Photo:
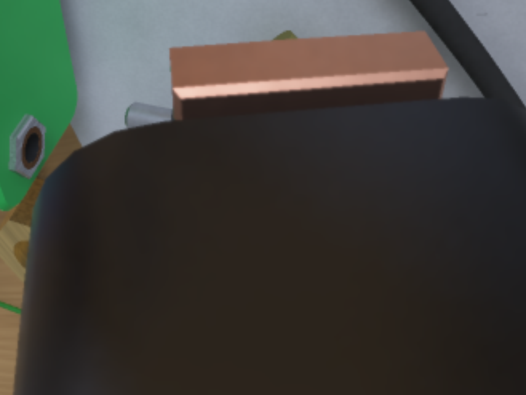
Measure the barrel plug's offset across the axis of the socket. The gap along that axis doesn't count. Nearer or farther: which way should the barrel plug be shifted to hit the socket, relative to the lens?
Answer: Farther

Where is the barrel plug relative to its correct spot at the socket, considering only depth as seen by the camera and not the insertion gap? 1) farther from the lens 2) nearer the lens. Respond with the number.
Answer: 2

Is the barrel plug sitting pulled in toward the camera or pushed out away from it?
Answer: Pulled in toward the camera, 3 mm.

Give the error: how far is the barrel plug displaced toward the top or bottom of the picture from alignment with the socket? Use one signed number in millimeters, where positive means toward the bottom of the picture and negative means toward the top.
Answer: -9 mm

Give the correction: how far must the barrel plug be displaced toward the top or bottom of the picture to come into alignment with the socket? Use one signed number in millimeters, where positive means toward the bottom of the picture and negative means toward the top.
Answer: +9 mm
